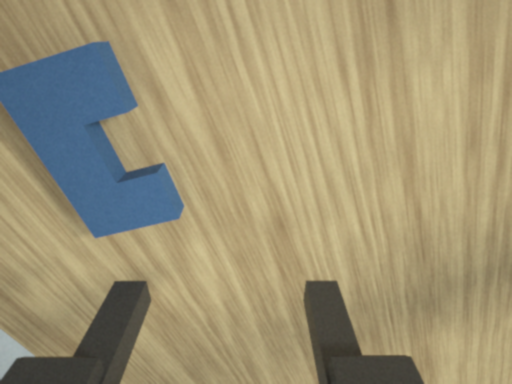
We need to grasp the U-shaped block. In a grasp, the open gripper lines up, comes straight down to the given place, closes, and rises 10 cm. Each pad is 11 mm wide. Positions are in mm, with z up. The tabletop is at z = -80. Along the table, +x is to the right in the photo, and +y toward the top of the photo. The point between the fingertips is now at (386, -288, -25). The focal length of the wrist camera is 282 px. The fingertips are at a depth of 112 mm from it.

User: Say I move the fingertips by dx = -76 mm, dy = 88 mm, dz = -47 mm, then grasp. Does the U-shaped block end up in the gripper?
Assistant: No
